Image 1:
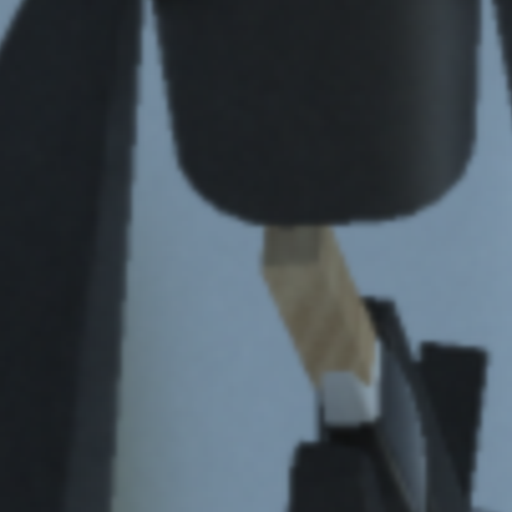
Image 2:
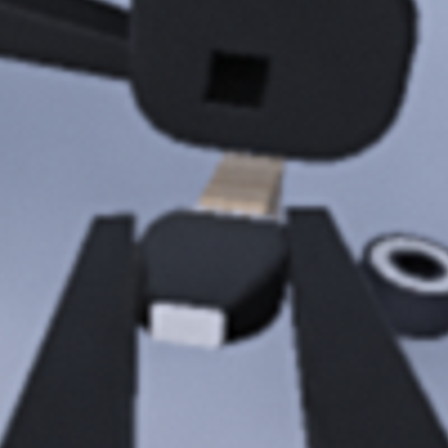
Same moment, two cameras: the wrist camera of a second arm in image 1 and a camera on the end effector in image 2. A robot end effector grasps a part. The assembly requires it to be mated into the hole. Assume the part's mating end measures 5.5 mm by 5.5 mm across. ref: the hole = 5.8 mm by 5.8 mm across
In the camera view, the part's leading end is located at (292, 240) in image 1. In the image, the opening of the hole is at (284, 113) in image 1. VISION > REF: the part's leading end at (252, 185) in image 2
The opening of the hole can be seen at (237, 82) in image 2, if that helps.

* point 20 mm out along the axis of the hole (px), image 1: (293, 231)
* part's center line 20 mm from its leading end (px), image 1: (349, 372)
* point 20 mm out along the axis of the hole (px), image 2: (247, 171)
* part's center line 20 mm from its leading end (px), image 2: (227, 238)
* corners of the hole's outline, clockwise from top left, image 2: (213, 52), (270, 60), (260, 111), (204, 103)
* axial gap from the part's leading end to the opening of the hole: 22.3 mm
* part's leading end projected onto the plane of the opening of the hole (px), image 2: (240, 84)
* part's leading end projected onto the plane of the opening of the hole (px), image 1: (281, 109)
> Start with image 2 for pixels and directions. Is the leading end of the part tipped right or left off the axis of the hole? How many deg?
7 degrees right
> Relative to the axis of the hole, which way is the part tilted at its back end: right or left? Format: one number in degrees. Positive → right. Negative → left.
-7
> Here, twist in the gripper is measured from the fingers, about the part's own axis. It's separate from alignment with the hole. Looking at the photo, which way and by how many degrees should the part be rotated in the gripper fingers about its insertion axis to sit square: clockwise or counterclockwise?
counterclockwise, 8°
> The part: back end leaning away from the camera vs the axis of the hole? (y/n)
no
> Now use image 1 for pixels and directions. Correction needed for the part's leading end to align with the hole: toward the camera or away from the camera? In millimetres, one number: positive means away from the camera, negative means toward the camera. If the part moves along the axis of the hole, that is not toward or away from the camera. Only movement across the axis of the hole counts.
-0.4
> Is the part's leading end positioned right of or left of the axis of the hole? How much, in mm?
0.2 mm left
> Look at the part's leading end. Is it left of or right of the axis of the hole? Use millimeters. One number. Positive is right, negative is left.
-0.2
